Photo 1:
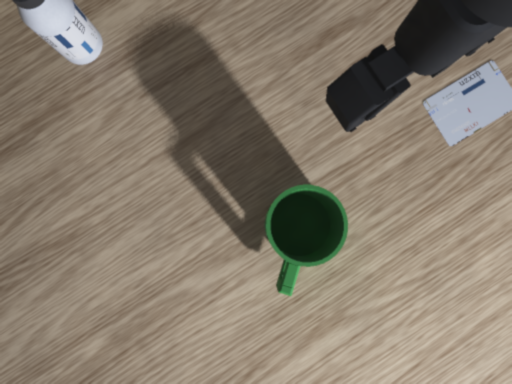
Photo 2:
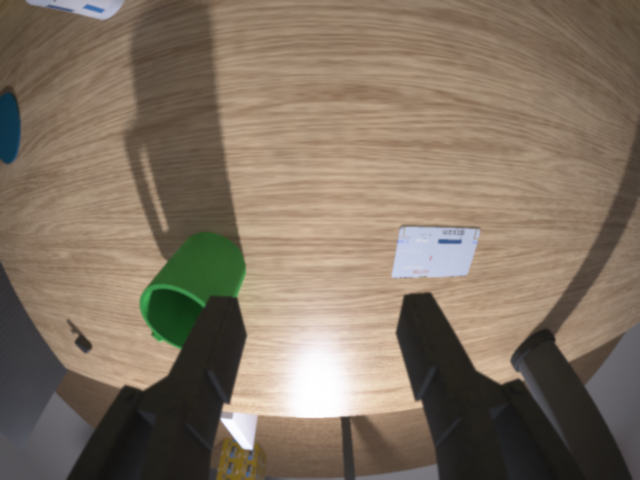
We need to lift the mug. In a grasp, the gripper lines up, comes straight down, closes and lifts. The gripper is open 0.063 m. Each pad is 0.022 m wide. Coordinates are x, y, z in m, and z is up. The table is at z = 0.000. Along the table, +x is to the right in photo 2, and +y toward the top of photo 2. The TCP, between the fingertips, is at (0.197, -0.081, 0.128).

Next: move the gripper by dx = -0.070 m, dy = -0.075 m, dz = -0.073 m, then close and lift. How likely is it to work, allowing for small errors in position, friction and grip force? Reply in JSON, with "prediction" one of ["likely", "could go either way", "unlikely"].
{"prediction": "could go either way"}
